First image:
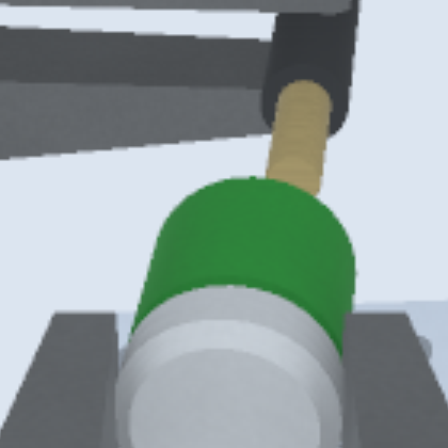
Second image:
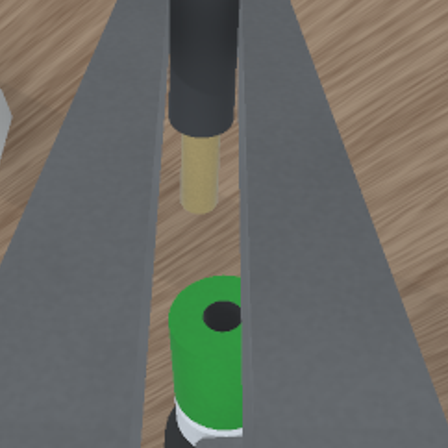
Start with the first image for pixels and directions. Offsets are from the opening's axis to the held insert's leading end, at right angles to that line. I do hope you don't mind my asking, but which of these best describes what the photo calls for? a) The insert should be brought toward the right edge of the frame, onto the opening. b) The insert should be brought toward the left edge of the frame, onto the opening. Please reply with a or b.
b
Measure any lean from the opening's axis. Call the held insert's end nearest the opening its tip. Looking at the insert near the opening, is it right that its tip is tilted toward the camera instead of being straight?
No
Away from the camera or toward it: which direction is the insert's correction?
Toward the camera.
